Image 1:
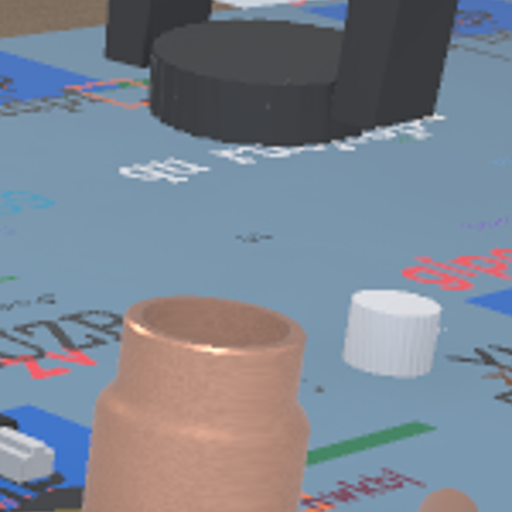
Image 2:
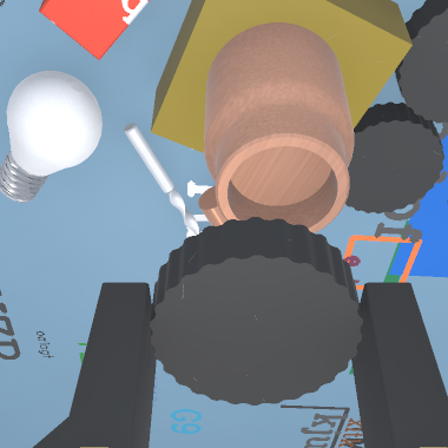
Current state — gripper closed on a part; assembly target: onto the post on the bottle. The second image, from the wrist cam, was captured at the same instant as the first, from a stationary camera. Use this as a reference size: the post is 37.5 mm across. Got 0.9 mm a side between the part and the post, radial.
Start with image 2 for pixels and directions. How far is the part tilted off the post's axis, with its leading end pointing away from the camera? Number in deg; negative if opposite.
5.6
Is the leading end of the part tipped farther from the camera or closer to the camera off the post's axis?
Farther
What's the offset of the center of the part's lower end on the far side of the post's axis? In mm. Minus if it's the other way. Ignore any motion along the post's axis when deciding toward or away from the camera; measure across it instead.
-8.5
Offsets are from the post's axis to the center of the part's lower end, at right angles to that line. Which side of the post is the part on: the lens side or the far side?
the lens side
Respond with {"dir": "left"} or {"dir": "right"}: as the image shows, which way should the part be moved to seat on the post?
{"dir": "right"}
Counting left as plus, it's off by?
8.5 mm
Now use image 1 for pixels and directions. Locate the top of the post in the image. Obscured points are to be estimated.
(215, 322)
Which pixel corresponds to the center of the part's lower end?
(262, 111)
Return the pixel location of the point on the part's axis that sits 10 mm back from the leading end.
(266, 61)
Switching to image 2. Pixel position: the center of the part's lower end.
(254, 300)
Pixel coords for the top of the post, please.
(282, 193)
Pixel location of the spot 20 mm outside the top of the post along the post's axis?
(286, 242)
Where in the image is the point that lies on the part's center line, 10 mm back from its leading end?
(255, 332)
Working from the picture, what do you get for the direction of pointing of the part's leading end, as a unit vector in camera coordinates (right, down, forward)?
[0.00, -0.72, 0.69]
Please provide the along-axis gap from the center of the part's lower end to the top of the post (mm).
47.0 mm
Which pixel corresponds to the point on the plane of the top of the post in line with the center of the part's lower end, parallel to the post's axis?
(249, 170)
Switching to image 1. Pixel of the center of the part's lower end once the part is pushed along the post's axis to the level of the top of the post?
(230, 340)
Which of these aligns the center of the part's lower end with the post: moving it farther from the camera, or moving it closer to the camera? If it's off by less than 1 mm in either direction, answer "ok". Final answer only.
Farther
